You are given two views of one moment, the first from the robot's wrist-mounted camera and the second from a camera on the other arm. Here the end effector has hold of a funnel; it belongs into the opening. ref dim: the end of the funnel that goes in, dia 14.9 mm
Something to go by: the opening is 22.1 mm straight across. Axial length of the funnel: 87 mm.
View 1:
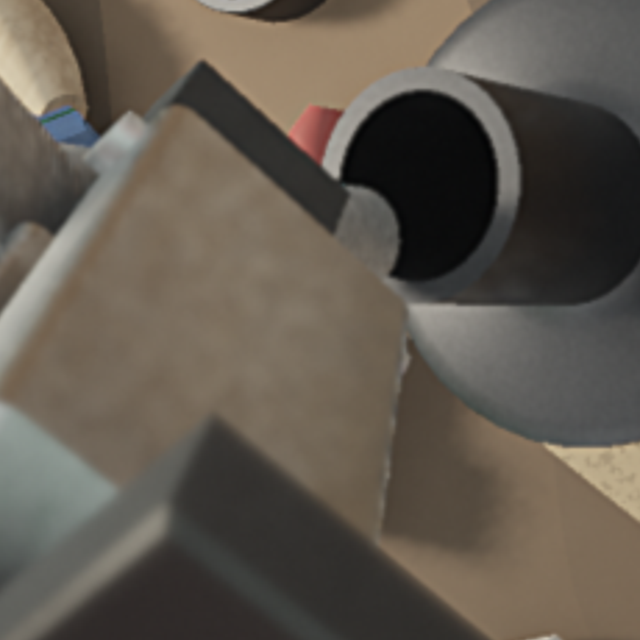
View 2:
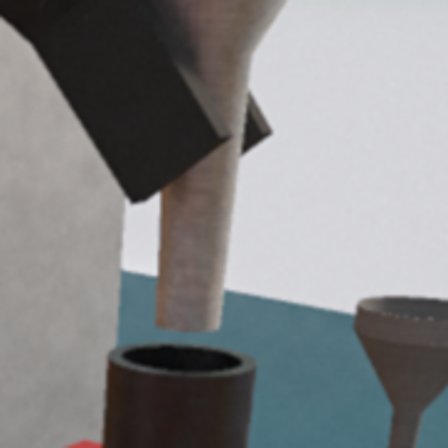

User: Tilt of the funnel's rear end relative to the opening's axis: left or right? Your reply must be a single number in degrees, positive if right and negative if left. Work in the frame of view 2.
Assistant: -1
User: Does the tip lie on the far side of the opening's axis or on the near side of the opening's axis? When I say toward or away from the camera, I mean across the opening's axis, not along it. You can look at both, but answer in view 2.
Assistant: Far side
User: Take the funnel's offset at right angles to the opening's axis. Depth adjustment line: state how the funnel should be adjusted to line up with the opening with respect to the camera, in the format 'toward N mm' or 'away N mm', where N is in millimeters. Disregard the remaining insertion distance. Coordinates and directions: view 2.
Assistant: toward 8.2 mm
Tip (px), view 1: x=354, y=240
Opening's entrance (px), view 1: x=416, y=185
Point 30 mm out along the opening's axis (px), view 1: x=237, y=163
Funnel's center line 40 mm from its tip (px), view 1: x=85, y=227
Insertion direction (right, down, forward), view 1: [0.41, 0.06, 0.91]
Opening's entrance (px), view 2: x=181, y=358
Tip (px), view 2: x=187, y=325
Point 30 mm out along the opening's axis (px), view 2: x=197, y=186
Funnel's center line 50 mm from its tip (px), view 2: x=210, y=33
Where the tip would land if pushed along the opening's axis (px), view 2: x=185, y=348
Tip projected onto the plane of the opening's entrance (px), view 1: x=378, y=242
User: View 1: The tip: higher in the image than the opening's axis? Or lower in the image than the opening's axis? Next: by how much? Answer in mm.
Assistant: Lower, 6.9 mm
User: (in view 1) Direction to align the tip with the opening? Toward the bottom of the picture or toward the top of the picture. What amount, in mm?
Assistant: Up, 6.9 mm
